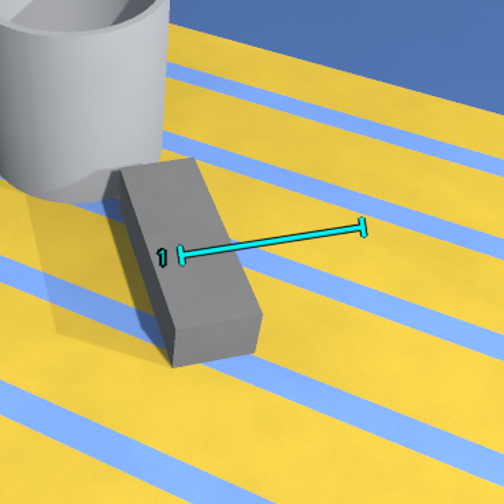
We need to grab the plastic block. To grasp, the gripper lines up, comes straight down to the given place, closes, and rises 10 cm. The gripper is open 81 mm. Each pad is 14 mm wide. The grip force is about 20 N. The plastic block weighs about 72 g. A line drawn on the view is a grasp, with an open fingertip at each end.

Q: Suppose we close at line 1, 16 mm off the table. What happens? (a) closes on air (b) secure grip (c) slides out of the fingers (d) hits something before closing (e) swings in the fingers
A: d
